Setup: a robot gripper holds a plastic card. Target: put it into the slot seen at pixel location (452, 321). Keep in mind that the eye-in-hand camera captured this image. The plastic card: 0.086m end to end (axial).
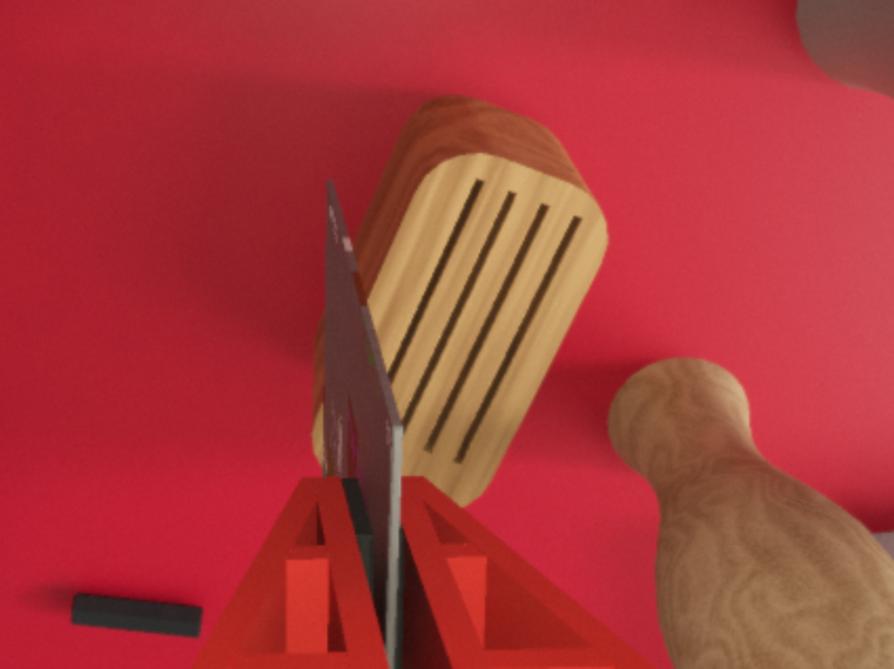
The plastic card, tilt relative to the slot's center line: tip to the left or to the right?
Left

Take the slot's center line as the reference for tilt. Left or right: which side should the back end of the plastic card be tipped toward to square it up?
Left

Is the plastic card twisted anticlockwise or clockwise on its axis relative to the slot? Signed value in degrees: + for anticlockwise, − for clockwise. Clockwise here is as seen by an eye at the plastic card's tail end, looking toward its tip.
21

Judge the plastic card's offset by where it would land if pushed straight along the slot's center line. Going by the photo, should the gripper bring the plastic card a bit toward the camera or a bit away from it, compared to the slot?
A bit away from the camera, 16.0 mm.

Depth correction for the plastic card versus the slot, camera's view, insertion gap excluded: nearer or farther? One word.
farther

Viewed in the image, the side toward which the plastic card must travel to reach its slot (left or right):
Right
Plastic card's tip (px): (327, 345)
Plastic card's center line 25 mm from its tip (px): (339, 413)
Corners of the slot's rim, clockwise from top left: (507, 194), (515, 197), (401, 439), (394, 436)
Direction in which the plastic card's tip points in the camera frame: [-0.01, -0.31, 0.95]
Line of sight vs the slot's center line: 24°
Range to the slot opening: 25.1 cm
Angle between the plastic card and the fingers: 7°
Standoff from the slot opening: 40.4 mm
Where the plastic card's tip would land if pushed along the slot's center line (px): (327, 255)
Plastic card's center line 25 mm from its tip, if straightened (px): (326, 419)
